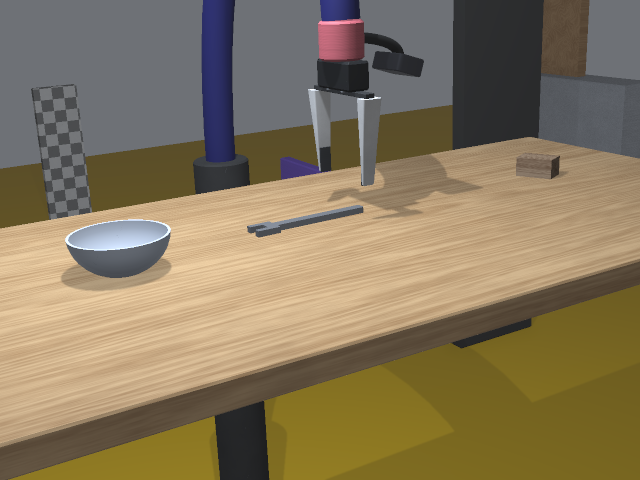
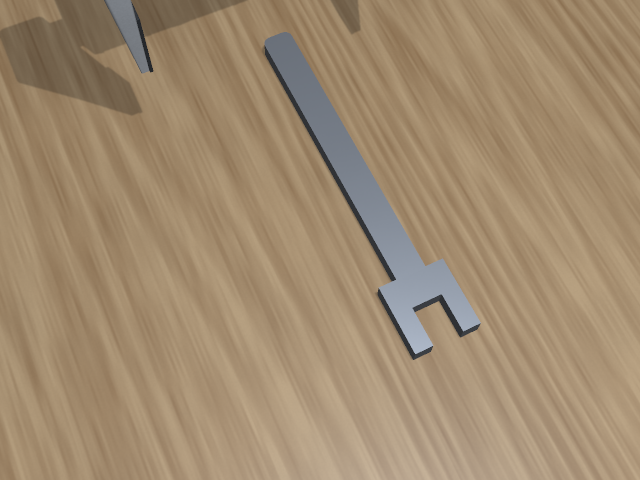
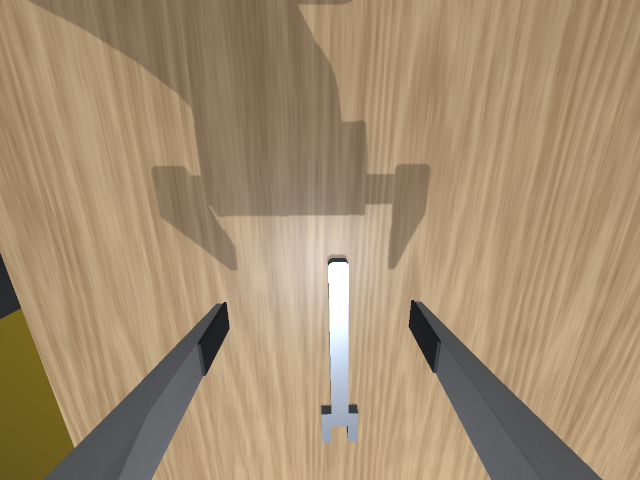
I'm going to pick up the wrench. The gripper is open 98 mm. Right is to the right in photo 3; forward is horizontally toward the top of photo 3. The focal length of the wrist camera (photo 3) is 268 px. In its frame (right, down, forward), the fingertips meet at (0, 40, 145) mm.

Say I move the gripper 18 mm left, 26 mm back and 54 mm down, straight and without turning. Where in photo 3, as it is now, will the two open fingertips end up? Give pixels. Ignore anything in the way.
(231, 304) and (360, 303)

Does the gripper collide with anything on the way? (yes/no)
yes
